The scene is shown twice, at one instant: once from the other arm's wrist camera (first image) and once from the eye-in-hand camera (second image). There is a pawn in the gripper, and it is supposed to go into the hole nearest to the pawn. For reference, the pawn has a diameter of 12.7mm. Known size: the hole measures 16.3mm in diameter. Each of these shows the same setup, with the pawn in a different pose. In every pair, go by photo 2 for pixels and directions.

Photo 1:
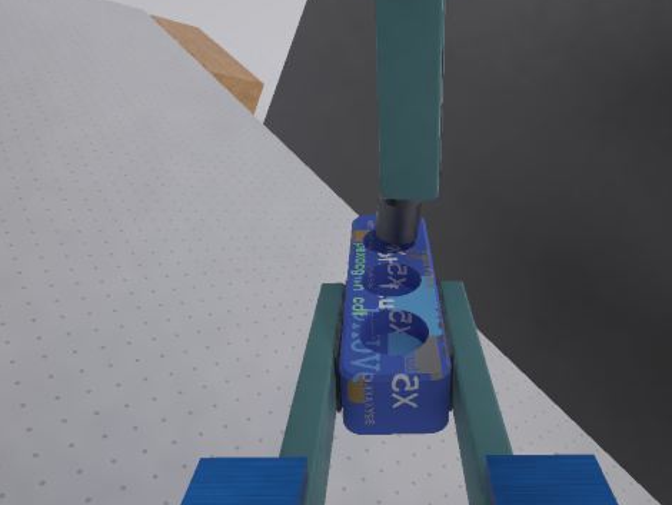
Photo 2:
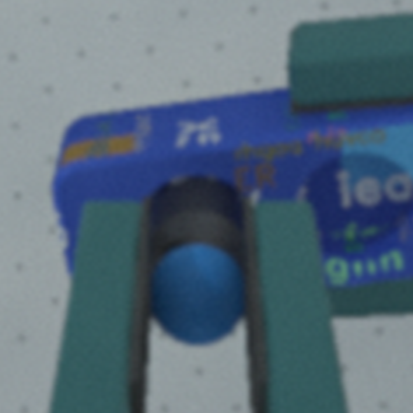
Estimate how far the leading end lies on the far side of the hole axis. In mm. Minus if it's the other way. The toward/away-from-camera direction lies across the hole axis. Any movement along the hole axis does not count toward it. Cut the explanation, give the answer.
-2
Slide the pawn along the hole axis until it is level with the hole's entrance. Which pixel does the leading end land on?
(197, 215)
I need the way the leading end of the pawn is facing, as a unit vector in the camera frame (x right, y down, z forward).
[0.04, -0.22, 0.97]
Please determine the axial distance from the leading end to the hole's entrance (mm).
2 mm

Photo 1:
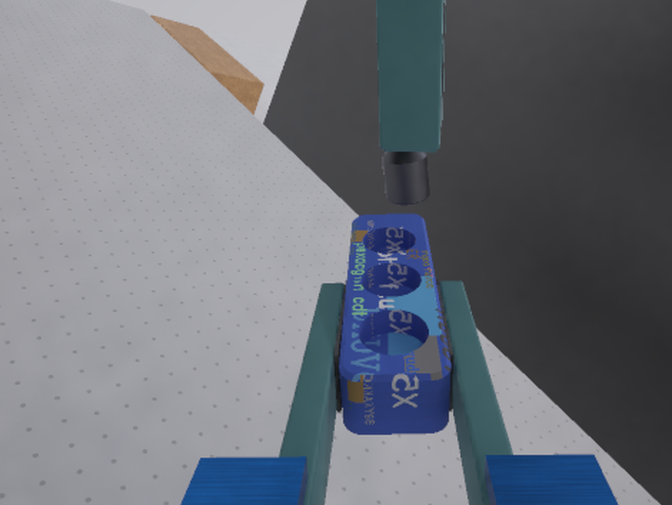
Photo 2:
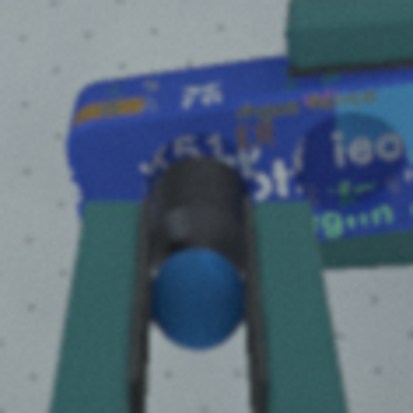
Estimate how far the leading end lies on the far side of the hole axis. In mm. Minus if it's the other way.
-6
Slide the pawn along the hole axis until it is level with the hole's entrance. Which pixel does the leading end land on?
(200, 148)
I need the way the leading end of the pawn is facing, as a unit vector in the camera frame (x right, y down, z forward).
[0.06, -0.41, 0.91]
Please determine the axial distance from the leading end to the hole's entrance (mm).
15 mm

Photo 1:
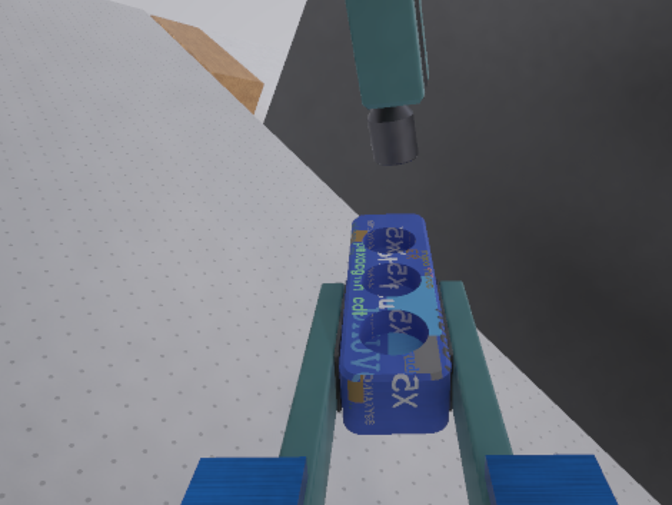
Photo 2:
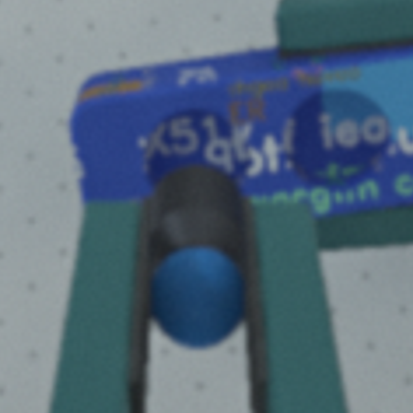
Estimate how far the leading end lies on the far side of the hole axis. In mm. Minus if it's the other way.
-2
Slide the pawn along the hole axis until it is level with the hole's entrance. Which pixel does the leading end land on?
(197, 144)
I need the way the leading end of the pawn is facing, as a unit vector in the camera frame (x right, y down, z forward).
[0.04, -0.33, 0.94]
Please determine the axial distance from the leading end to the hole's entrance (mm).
27 mm
